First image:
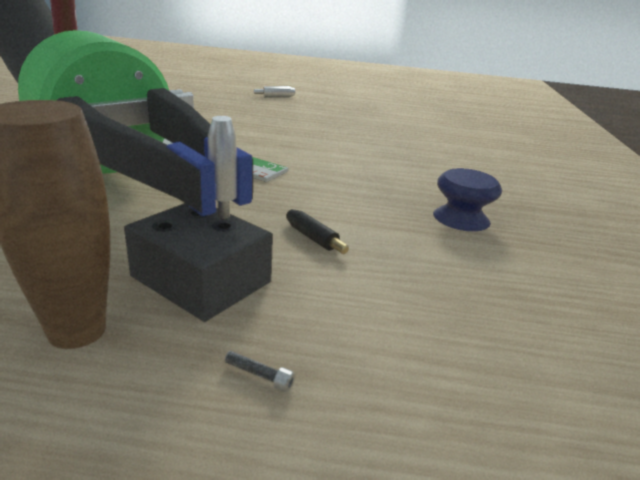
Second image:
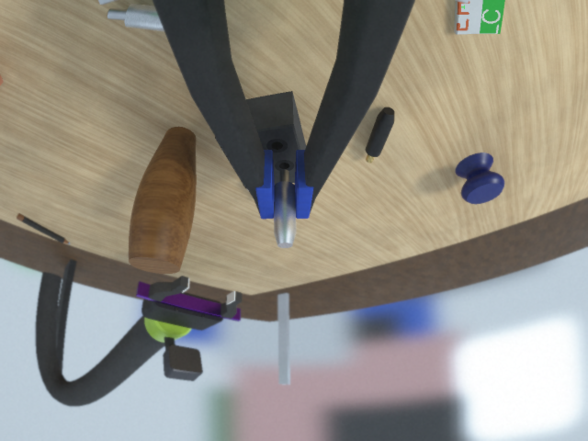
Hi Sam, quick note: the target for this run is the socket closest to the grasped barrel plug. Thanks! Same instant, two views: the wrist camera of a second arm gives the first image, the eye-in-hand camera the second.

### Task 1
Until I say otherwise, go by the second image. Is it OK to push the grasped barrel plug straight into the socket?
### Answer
Yes. It's lined up and straight, so slide it straight in.
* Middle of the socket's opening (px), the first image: [224, 225]
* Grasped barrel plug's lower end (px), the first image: [223, 217]
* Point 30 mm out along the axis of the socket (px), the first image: [223, 164]
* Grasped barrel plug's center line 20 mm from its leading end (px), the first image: [223, 177]
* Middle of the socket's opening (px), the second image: [284, 165]
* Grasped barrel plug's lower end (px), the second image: [284, 171]
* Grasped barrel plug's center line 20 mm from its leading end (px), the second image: [284, 200]
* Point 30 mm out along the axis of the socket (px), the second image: [284, 210]
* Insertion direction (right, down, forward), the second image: [-0.02, -0.90, 0.44]
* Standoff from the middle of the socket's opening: 4 mm
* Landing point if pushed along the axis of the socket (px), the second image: [284, 165]
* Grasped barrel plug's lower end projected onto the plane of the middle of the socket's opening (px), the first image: [223, 225]
